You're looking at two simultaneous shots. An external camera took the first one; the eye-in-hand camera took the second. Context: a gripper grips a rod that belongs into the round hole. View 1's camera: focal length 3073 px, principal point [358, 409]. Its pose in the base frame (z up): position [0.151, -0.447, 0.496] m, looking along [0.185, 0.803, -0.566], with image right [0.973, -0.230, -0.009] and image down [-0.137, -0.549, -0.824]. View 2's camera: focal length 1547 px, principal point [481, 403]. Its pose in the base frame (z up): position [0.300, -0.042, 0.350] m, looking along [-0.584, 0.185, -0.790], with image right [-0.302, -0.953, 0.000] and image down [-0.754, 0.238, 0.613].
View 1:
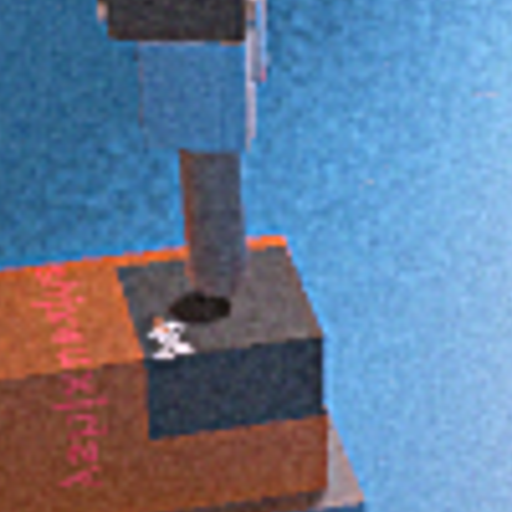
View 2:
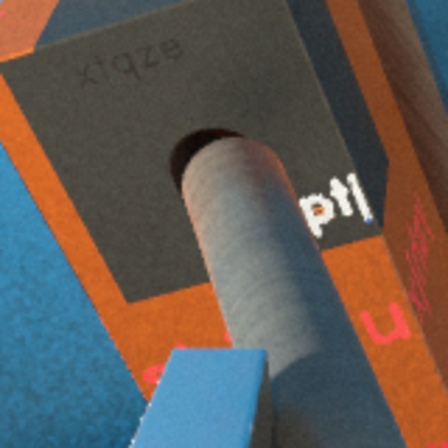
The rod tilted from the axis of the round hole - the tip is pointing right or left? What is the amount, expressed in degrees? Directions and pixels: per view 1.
Right, 1 degree
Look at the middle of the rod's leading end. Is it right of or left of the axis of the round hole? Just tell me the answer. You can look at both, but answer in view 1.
Right
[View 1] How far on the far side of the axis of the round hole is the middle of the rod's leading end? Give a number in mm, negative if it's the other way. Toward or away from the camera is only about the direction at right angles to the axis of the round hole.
-3.4
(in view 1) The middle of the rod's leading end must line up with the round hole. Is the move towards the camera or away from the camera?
Away
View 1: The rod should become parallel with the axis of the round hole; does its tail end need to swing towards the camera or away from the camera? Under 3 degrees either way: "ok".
Away
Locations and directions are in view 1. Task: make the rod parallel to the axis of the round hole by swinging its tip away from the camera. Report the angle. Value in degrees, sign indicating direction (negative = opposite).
-17
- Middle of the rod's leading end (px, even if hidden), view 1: [218, 276]
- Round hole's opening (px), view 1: [200, 307]
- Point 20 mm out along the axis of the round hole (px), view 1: [195, 210]
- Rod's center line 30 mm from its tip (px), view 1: [210, 160]
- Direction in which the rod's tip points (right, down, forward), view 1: [0.01, 0.62, 0.79]
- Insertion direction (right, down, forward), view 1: [0.01, 0.82, 0.57]
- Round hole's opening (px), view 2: [220, 174]
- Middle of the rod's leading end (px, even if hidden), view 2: [232, 181]
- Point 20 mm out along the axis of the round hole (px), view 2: [193, 273]
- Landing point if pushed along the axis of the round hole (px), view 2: [242, 142]
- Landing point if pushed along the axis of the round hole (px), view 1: [220, 316]
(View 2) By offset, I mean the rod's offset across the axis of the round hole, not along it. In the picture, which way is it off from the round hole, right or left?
right
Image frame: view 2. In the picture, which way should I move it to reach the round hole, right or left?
left
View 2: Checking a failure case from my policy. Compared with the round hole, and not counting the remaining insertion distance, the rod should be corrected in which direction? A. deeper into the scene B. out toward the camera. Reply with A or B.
A
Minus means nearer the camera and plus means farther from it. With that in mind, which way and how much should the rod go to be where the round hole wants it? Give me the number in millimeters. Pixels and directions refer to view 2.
+4.7 mm
